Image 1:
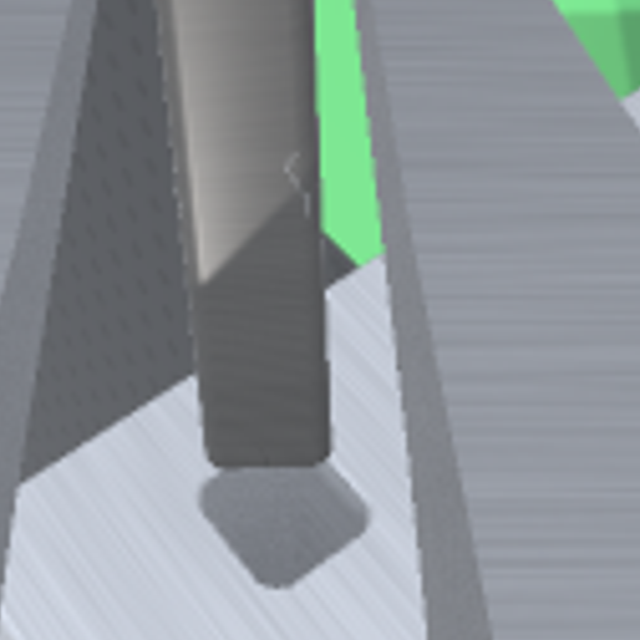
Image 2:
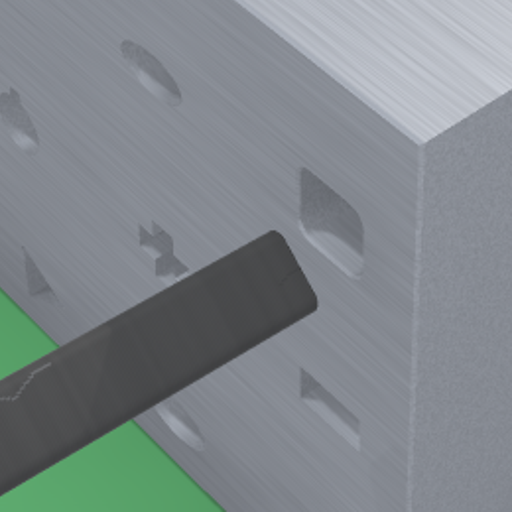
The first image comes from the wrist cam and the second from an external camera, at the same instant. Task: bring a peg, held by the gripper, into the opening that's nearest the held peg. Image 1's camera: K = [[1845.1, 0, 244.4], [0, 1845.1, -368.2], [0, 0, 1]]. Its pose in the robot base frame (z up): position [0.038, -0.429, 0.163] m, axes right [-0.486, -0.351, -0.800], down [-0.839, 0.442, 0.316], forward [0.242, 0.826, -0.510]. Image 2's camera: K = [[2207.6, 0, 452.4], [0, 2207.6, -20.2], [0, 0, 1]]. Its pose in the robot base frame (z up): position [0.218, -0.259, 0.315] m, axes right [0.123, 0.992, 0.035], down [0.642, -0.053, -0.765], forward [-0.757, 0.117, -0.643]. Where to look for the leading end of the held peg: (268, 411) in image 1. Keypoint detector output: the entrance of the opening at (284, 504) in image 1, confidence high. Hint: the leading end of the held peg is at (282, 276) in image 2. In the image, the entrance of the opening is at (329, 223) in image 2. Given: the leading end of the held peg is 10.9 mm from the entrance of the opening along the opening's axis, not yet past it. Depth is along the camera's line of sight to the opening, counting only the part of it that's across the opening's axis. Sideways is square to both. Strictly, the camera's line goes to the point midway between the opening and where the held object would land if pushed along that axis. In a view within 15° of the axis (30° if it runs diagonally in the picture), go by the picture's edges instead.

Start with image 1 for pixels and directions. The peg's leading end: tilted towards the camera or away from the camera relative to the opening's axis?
Away

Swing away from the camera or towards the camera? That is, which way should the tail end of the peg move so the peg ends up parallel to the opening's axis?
Away
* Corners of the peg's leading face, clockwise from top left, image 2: (242, 247), (278, 225), (323, 306), (285, 326)
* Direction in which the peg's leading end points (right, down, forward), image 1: [0.05, 0.82, 0.56]

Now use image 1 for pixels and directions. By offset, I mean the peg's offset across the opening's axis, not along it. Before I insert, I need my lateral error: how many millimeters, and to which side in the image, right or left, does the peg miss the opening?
1.7 mm, left

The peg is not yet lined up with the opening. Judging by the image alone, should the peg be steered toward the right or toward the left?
Toward the right
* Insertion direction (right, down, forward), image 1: [0.00, 0.85, 0.53]
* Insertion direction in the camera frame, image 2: [0.73, -0.42, 0.54]
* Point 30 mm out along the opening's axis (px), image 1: (288, 304)
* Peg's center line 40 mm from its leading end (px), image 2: (30, 420)

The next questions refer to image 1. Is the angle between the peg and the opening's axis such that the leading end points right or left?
Right
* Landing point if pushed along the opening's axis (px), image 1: (267, 479)
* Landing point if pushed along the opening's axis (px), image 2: (344, 237)
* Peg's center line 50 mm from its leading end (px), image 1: (241, 50)
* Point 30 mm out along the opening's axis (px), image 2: (152, 334)

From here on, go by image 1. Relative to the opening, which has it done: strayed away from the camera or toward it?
away

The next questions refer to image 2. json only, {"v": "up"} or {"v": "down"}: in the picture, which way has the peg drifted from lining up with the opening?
{"v": "down"}

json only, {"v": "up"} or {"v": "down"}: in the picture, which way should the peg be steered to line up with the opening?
{"v": "up"}
